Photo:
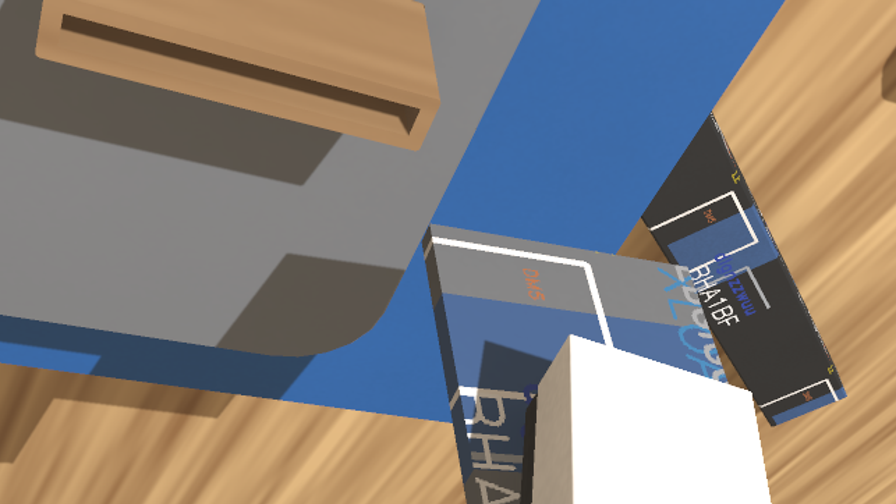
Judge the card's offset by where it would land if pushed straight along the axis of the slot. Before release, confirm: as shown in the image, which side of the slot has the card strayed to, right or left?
Right
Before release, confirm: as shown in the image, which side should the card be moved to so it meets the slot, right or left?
Left
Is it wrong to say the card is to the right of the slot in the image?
No
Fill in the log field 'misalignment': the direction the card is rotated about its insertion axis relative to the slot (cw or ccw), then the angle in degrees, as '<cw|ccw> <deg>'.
ccw 2
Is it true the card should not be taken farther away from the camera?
Yes
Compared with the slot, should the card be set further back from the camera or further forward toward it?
Further forward
